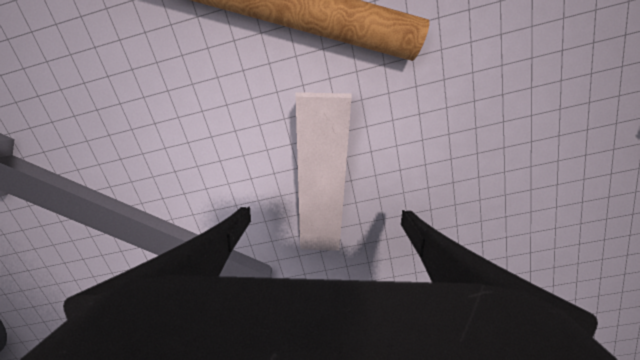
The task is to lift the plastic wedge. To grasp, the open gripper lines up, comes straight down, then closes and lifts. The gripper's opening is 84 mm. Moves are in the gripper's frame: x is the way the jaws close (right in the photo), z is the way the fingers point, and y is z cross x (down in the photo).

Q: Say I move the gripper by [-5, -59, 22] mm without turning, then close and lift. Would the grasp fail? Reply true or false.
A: false
